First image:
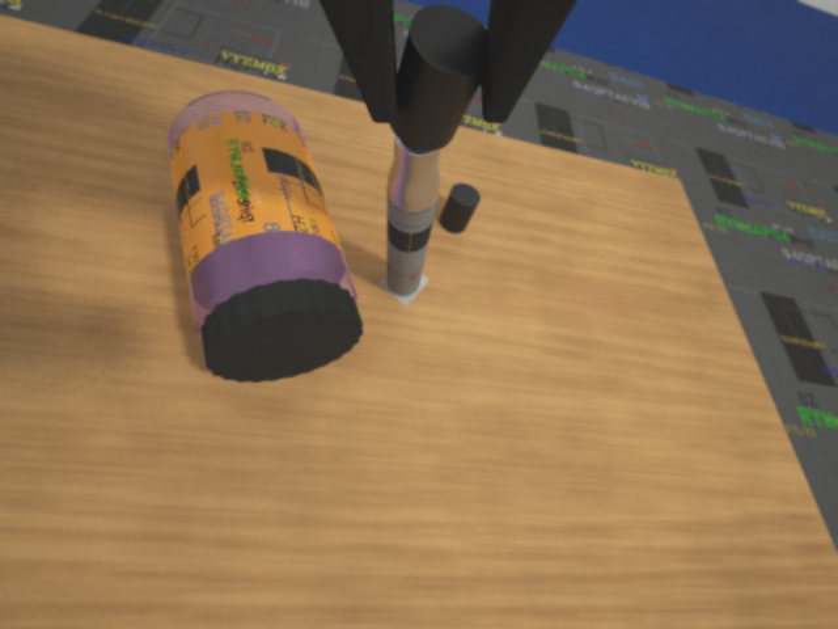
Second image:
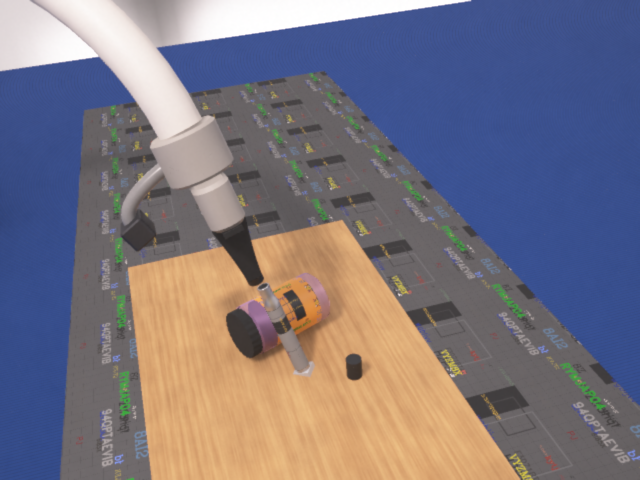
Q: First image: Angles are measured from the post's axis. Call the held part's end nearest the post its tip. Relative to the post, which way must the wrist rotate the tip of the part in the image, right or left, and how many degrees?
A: Right, 10.5 degrees

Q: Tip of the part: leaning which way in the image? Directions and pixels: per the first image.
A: Left

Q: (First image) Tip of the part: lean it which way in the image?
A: Right

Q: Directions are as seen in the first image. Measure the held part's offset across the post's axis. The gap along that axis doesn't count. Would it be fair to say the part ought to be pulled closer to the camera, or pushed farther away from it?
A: pushed
